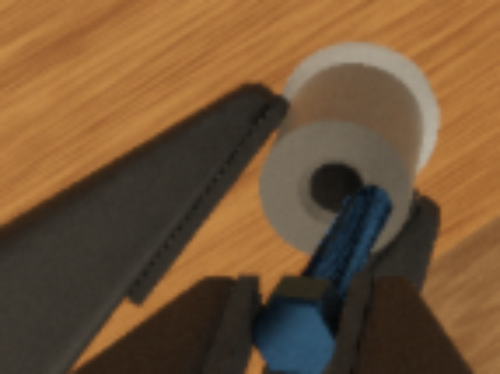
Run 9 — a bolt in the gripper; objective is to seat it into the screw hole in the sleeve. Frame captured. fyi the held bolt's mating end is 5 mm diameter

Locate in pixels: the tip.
(370,204)
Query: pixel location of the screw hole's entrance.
(335,191)
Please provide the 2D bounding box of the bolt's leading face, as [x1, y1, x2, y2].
[349, 183, 392, 224]
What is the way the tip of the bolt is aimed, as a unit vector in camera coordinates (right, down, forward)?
[0.11, -0.28, 0.95]
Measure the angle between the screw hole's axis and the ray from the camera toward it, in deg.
25
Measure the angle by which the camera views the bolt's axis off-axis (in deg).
27
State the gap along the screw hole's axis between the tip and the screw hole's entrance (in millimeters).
3.7
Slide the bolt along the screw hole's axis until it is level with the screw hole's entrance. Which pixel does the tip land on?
(374,190)
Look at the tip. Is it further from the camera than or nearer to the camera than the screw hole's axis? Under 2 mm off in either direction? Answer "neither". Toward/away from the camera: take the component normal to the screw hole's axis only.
neither
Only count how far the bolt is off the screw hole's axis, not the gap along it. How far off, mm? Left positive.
-4.1 mm
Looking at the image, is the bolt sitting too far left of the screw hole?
No
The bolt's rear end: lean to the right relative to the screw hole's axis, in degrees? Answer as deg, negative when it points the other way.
-7
